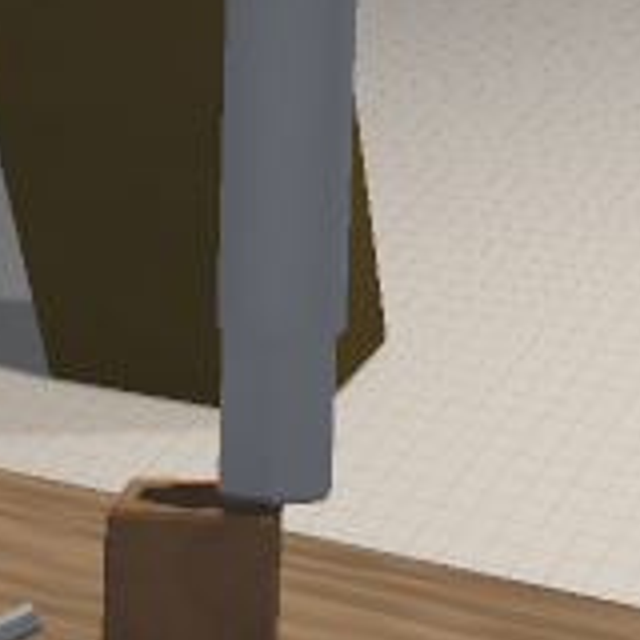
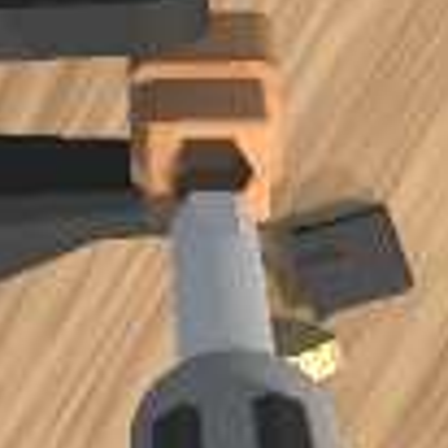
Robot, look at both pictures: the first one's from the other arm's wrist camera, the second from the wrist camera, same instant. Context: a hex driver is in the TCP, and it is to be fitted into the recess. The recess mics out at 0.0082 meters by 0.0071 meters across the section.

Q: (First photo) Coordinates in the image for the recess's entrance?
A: [198, 495]
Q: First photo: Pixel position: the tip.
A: [275, 495]
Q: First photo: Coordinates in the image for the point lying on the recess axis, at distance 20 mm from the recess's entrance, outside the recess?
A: [208, 156]
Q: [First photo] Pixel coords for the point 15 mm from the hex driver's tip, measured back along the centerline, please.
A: [283, 241]
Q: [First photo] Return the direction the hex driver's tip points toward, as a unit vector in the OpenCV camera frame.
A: [-0.03, 0.99, 0.11]
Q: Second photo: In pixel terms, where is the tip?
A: [212, 222]
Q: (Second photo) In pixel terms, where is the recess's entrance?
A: [208, 174]
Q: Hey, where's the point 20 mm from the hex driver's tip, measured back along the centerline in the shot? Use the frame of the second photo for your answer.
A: [223, 331]
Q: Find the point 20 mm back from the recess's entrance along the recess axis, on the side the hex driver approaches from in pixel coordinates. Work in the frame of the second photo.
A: [215, 280]
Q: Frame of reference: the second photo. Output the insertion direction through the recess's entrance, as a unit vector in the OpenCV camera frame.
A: [-0.05, -0.48, 0.88]
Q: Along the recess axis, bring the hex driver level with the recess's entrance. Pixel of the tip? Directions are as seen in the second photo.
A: [212, 221]
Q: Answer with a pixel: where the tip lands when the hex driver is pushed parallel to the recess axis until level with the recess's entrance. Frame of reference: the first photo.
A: [275, 498]
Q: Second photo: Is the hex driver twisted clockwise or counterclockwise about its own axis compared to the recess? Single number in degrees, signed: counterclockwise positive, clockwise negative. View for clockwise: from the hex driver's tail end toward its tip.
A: 0
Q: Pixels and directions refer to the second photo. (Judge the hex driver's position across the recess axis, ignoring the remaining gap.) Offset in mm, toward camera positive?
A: -4.6 mm
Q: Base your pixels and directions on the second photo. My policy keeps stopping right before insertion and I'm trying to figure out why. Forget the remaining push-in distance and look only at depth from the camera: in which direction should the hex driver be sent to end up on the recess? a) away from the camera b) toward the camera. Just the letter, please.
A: b
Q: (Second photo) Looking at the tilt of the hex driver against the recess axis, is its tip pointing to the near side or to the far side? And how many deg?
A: 0 deg
